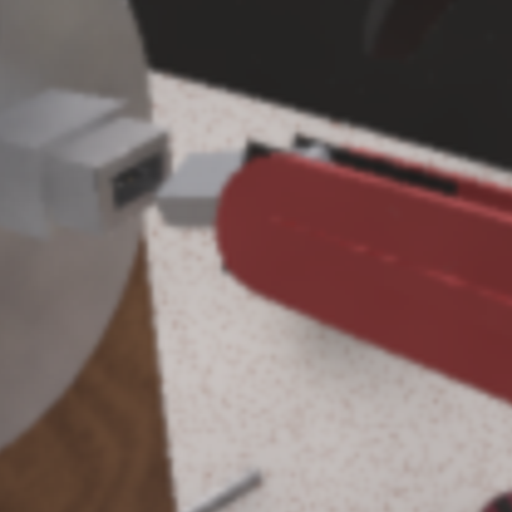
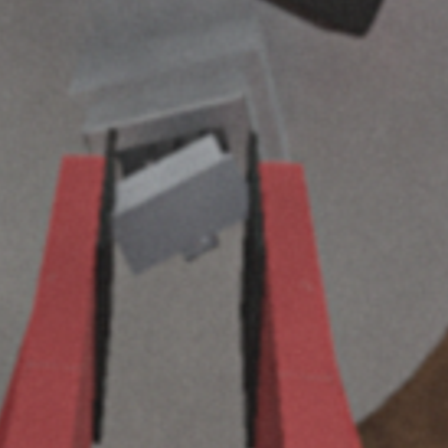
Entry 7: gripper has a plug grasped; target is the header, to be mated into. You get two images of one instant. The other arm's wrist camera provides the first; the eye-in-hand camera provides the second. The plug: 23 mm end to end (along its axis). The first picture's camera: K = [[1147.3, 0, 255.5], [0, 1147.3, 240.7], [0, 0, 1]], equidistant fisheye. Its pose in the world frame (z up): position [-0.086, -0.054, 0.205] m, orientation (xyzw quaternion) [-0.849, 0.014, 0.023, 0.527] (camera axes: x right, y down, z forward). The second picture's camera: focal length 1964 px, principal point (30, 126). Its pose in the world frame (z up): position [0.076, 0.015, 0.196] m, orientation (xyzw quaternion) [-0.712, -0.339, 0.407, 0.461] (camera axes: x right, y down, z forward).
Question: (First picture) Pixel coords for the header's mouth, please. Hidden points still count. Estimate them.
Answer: (138, 180)

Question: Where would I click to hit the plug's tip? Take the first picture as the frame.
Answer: (176, 189)

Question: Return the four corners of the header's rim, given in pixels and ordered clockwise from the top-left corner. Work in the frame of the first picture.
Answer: (111, 177), (160, 150), (163, 183), (115, 212)

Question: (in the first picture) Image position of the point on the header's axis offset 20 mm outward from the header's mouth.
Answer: (244, 204)

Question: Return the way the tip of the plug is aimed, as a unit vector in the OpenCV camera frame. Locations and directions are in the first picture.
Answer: [-0.87, -0.02, 0.49]

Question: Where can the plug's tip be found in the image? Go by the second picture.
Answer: (173, 183)

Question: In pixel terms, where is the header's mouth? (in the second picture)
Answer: (175, 162)

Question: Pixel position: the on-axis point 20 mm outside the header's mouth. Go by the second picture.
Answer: (168, 221)

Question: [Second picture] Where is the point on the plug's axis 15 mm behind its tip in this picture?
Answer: (179, 203)

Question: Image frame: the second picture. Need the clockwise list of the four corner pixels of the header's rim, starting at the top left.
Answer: (115, 150), (223, 125), (236, 174), (128, 198)

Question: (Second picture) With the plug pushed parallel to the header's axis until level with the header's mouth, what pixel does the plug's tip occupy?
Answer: (175, 162)

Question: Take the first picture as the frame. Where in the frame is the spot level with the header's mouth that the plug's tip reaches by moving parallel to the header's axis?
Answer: (138, 180)

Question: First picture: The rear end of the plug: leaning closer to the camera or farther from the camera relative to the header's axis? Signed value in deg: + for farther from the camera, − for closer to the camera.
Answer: 2

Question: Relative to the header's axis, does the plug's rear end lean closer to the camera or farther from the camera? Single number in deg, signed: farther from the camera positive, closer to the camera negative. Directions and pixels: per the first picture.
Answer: 2

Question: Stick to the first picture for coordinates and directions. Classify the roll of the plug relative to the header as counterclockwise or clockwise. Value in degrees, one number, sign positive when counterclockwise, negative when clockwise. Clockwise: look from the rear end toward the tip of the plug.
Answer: 13

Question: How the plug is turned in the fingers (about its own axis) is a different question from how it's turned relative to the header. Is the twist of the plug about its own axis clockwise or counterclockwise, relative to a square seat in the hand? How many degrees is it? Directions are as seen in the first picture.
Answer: 30° counterclockwise

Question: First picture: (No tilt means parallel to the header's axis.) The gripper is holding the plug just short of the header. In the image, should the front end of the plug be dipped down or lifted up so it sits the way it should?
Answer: up

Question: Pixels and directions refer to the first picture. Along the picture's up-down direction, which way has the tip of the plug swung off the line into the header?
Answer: Downward
